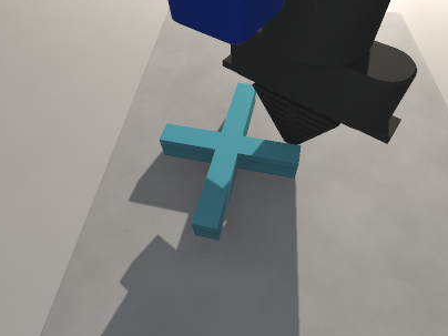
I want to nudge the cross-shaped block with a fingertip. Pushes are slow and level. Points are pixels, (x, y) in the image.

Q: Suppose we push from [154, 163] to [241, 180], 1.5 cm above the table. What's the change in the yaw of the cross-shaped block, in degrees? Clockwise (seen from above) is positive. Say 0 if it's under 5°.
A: -25
